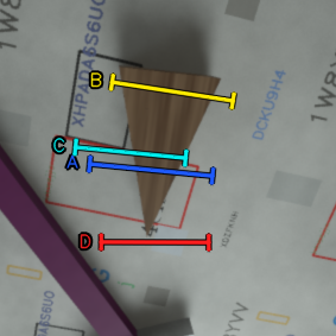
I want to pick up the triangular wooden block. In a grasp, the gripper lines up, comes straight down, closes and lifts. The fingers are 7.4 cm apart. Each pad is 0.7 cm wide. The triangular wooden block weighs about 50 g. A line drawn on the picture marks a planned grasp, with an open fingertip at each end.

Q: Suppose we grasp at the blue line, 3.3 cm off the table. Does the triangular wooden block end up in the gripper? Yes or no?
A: No
